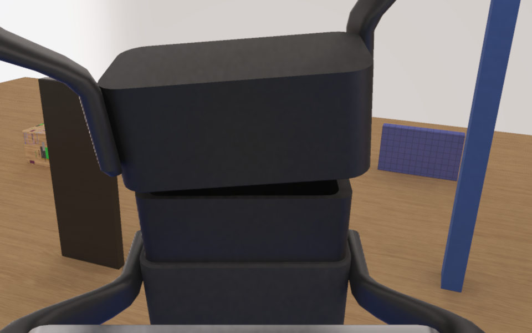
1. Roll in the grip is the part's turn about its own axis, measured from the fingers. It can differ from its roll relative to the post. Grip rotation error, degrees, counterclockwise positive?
-25°

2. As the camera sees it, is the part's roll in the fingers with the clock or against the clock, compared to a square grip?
with the clock

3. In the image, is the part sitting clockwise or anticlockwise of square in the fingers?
clockwise

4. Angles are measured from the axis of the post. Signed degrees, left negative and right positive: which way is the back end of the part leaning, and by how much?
-4°

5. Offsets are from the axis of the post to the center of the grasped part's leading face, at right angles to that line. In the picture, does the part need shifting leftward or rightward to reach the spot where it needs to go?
It needs shifting leftward.

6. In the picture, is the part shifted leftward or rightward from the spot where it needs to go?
It's shifted rightward.
